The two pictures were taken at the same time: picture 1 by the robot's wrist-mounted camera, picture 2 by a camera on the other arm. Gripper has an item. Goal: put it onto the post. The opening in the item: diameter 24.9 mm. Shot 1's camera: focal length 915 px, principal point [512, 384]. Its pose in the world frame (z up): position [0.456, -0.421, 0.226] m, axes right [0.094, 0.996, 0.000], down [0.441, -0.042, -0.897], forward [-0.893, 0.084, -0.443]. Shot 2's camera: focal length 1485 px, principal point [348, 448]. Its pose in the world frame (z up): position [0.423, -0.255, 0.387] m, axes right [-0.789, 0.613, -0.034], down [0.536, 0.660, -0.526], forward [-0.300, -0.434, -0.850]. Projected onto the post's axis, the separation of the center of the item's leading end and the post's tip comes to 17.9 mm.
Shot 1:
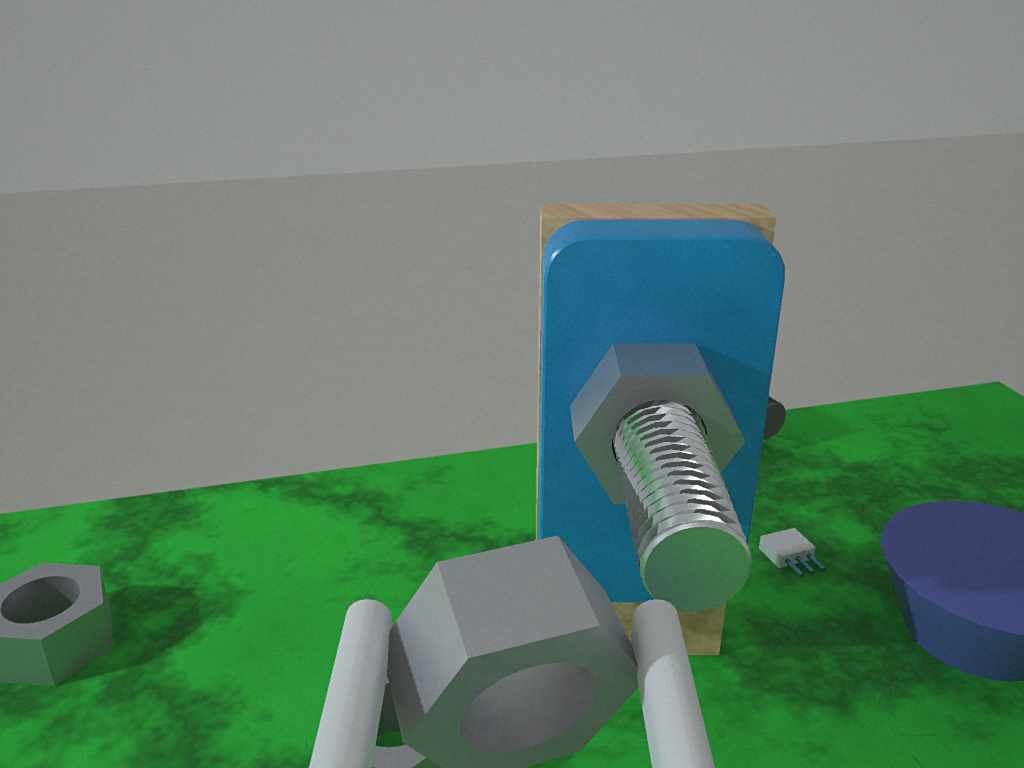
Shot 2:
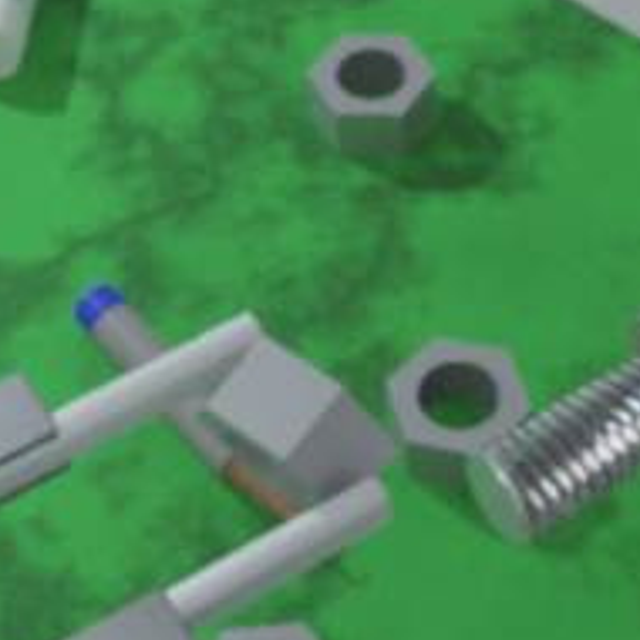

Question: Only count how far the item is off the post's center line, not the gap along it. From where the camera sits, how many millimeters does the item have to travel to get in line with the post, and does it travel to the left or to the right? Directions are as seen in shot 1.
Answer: 40.6 mm, to the right
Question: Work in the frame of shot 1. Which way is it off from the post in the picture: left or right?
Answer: Left
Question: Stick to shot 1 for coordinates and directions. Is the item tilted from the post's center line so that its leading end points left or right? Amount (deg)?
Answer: 16° left
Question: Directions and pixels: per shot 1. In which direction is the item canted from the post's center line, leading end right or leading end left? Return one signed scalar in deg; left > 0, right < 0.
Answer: 16
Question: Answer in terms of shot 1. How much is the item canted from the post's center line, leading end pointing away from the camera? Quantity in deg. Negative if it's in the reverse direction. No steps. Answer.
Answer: -15
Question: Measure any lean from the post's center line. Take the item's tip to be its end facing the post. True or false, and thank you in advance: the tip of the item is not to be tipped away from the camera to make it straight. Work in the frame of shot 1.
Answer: False
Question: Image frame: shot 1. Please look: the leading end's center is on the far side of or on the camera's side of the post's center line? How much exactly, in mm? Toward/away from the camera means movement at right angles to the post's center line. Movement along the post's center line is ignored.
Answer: 9.3 mm to the camera's side
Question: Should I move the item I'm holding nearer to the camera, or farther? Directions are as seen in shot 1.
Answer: I should move it farther.
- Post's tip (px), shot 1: [696, 569]
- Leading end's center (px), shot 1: [495, 615]
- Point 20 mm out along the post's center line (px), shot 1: [716, 636]
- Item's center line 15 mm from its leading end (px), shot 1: [520, 682]
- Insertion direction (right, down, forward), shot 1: [0.00, -0.44, 0.90]
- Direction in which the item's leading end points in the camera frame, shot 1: [-0.30, -0.60, 0.74]
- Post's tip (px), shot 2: [494, 500]
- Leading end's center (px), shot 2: [323, 398]
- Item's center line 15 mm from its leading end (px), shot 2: [281, 448]
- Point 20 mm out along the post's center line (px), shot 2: [418, 544]
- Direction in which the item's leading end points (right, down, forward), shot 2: [0.61, -0.76, 0.20]
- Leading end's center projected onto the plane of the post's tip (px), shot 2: [389, 362]
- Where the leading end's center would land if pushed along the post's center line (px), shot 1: [496, 557]
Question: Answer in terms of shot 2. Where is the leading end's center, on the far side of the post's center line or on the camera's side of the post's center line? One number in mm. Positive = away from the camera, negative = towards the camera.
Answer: 16.3
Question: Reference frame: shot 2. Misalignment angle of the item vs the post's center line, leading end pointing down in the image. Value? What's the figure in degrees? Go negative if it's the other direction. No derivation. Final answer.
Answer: -22
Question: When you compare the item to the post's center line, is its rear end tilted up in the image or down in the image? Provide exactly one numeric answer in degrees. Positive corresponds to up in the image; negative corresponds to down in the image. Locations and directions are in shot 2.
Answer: -22
